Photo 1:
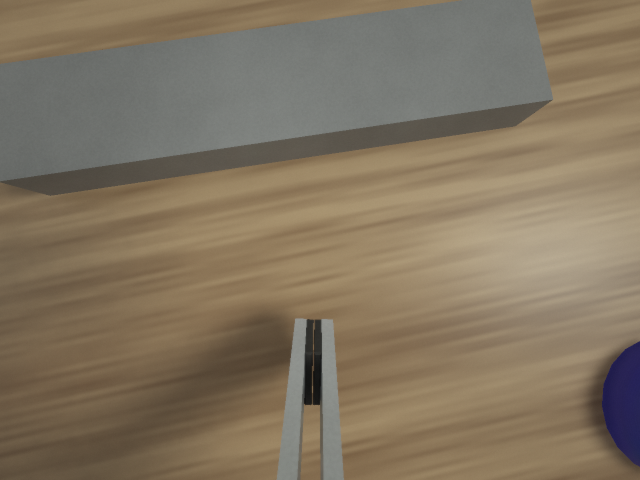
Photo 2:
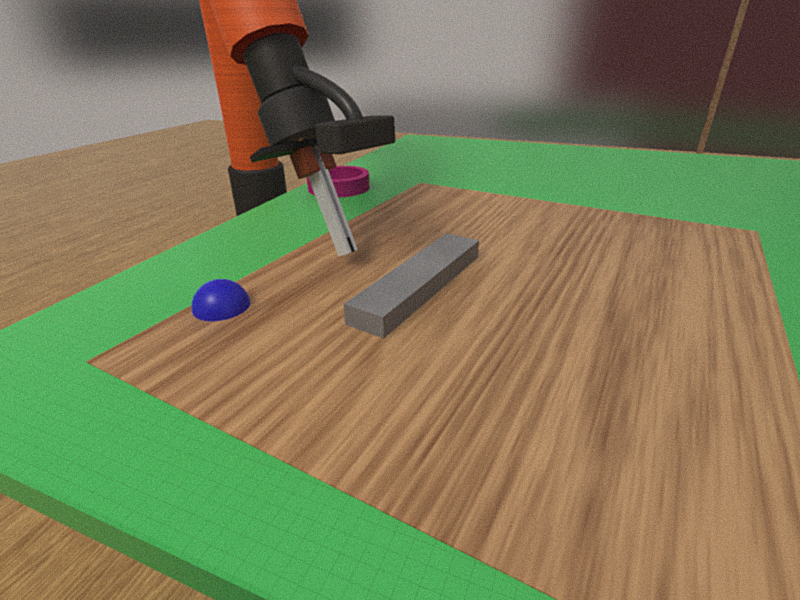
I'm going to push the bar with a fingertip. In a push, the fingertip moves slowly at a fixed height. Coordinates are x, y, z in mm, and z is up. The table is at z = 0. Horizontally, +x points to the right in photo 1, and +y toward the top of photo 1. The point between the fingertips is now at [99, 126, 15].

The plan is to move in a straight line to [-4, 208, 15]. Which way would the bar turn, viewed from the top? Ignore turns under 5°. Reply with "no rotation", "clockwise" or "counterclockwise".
clockwise

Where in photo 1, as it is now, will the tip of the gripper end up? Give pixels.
[4, 93]

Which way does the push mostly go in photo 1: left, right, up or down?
left
